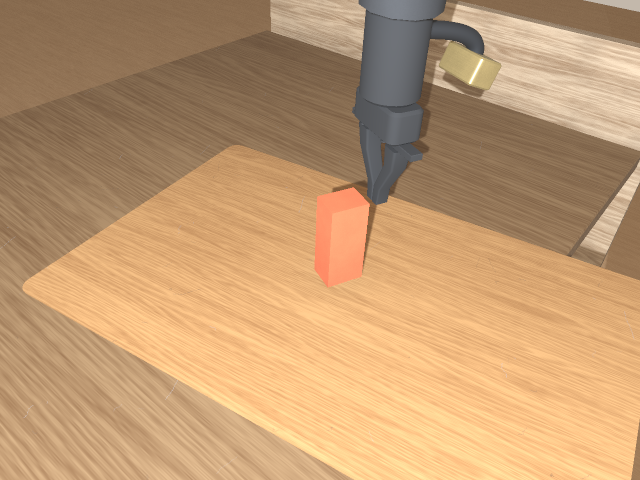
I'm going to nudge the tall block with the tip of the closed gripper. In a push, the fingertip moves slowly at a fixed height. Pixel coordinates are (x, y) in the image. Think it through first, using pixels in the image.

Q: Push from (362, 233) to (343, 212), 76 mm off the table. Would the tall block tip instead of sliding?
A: Center of mass: (340, 238)
The push is 76 mm up, and the edge of the base is 15 mm past the center of mass.
Tipping takes table friction over about 0.2, and most tables have more.
Answer: Yes
